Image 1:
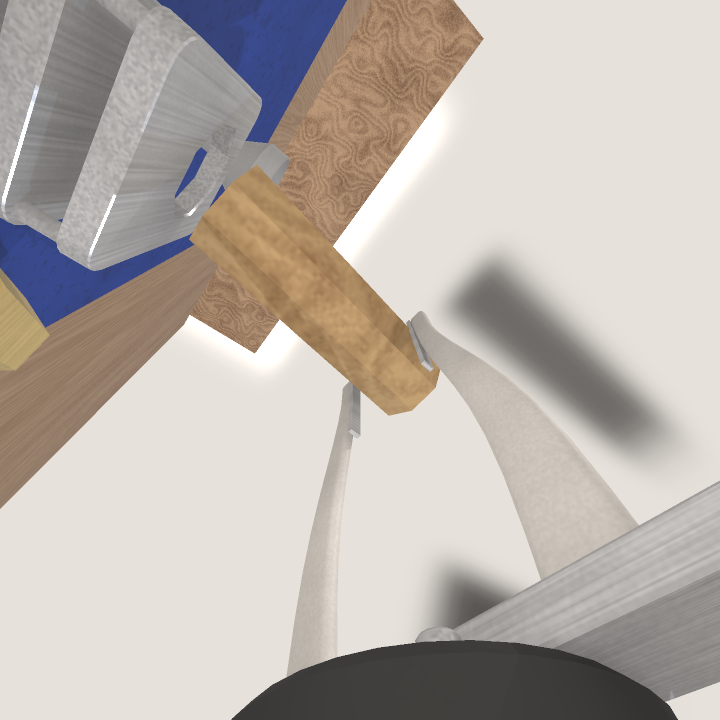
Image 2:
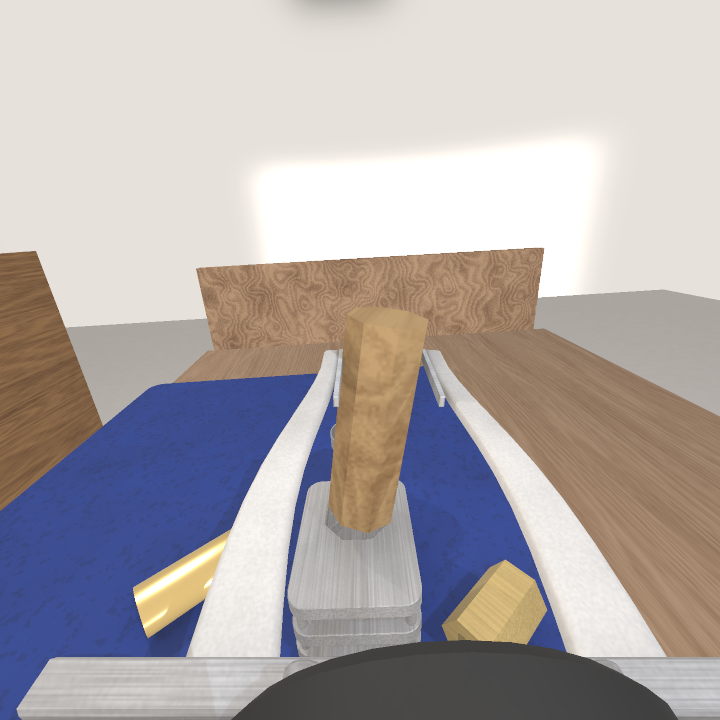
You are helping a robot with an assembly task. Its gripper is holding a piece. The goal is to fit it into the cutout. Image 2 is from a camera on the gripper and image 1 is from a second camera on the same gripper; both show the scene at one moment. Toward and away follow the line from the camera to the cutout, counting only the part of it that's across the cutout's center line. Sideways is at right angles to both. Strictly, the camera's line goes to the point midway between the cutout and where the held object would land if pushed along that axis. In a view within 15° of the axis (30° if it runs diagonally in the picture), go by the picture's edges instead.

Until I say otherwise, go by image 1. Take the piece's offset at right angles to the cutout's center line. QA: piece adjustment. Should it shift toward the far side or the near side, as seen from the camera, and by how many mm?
Far side, 5.1 mm
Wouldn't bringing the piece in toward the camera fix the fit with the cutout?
No
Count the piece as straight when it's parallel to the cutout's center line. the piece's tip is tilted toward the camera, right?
yes
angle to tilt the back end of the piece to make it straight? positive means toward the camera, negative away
+2°
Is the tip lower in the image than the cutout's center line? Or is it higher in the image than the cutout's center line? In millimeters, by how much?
lower, 4.4 mm
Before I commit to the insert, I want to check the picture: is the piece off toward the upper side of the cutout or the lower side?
It's off toward the lower side in the picture.
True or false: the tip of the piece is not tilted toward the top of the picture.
False
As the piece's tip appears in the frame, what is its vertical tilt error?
Tip tilted up
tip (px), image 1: [225, 204]
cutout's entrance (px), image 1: [205, 174]
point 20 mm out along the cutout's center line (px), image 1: [254, 210]
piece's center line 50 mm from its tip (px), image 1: [323, 300]
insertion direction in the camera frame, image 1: [-0.78, -0.52, -0.34]
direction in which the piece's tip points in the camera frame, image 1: [-0.68, -0.63, -0.38]
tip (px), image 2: [361, 504]
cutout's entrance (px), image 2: [357, 512]
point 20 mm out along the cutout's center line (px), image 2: [355, 485]
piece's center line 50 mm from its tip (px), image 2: [372, 428]
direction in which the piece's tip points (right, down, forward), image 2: [-0.11, 0.92, 0.37]
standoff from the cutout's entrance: 11.5 mm
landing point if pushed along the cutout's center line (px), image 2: [362, 520]
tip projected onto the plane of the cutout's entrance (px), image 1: [195, 182]
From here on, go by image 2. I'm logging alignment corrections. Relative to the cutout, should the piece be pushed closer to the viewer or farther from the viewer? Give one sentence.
It should be pushed farther from the viewer.
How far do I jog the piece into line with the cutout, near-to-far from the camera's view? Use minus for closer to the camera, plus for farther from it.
+6.1 mm
